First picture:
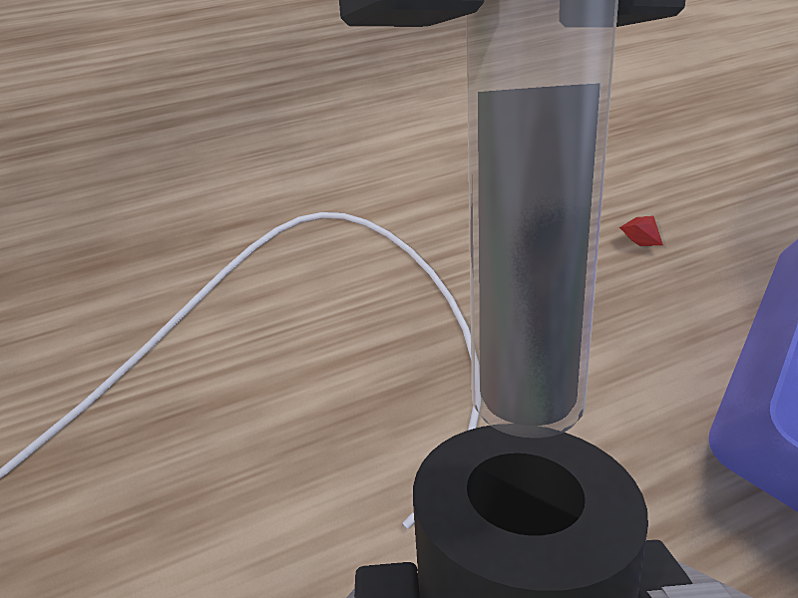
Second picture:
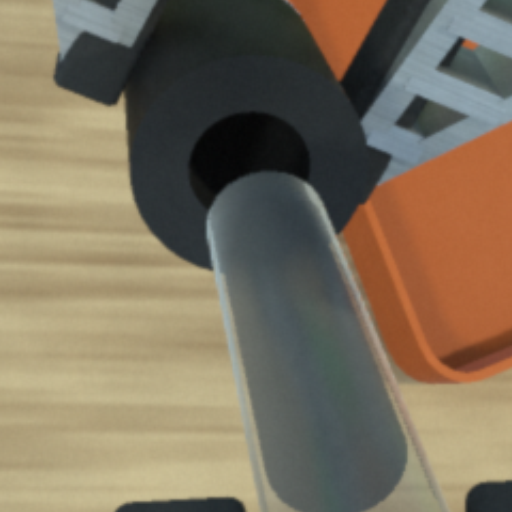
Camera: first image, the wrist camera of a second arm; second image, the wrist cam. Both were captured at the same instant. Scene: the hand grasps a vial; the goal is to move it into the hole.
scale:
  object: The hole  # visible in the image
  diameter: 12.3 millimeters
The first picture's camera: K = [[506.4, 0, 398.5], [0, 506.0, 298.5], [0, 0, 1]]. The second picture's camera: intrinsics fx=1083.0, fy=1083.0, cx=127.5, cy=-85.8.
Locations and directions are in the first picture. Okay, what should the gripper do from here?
It's lined up and straight, so slide it straight in.
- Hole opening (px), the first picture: (524, 490)
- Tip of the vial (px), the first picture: (526, 407)
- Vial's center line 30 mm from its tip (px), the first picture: (537, 83)
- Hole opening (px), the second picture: (249, 168)
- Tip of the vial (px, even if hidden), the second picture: (265, 221)
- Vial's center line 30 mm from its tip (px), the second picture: (337, 461)
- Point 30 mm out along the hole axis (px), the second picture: (306, 358)
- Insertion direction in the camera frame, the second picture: [-0.03, -0.24, 0.97]
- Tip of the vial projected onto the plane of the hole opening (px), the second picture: (249, 168)
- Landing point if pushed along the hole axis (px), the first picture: (524, 490)

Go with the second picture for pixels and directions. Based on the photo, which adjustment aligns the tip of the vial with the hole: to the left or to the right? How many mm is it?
0 mm

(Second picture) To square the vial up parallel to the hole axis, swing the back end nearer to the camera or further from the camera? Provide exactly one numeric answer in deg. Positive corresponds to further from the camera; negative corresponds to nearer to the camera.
0
